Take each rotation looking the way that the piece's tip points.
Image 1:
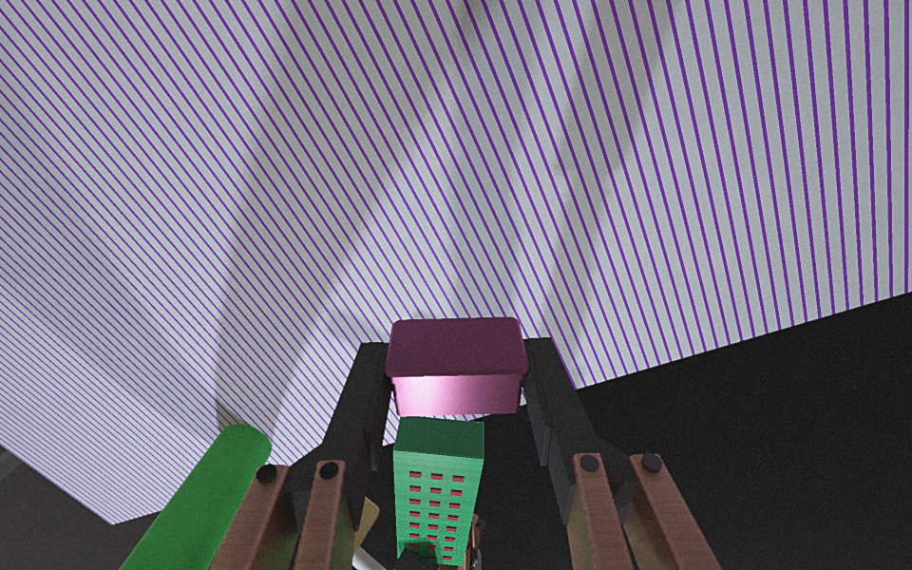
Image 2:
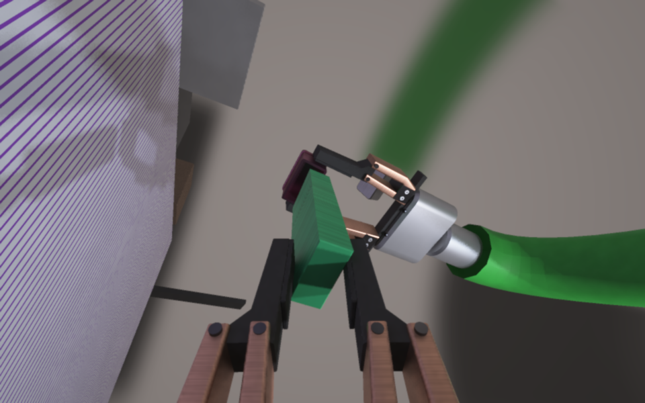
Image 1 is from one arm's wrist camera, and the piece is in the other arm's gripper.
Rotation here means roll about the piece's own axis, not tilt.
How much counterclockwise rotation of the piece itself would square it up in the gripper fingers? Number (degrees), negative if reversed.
24
